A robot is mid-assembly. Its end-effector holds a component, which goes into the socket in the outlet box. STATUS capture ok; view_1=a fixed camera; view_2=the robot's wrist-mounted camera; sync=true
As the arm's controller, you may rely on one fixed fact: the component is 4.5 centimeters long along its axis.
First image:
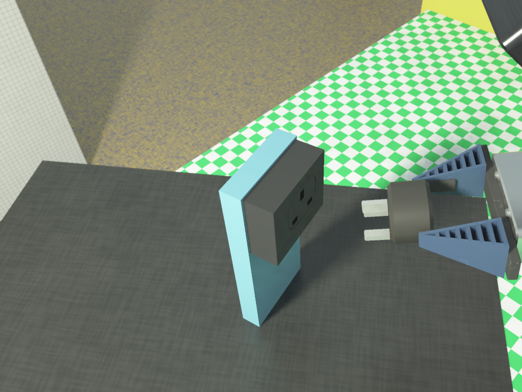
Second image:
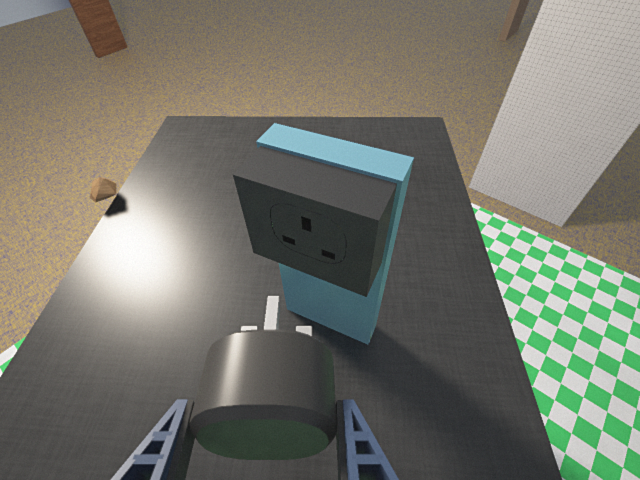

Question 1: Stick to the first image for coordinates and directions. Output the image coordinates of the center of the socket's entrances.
(302, 202)
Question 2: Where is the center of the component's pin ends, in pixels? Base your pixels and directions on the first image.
(363, 214)
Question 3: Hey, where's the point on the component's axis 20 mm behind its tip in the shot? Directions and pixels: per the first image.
(392, 212)
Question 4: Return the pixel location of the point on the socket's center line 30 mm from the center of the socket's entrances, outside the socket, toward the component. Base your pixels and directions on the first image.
(339, 217)
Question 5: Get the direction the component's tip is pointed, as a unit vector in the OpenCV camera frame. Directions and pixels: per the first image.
[-0.97, 0.07, 0.22]
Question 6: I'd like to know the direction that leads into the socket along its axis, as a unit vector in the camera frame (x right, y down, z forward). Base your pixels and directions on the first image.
[-0.84, -0.36, 0.40]
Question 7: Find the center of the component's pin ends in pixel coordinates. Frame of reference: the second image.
(275, 314)
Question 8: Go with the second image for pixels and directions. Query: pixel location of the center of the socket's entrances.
(307, 234)
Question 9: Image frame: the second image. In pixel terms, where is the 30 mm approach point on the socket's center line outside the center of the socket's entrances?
(275, 283)
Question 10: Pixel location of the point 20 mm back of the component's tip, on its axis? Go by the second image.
(270, 361)
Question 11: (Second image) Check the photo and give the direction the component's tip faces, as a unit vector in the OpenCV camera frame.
[0.00, -0.64, 0.77]
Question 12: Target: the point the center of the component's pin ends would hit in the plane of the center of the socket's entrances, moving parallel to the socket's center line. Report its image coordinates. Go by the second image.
(322, 236)
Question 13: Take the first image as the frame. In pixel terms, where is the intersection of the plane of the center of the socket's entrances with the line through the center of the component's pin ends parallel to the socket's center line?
(307, 192)
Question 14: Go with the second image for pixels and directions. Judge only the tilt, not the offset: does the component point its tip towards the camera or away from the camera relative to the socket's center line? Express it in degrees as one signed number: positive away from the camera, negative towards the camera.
19
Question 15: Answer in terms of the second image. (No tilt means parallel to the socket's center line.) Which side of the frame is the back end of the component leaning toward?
Right
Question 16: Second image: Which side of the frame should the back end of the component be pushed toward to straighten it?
Left
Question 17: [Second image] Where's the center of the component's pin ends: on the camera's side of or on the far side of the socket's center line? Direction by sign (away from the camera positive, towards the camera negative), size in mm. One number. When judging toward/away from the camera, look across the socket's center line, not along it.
-5.9
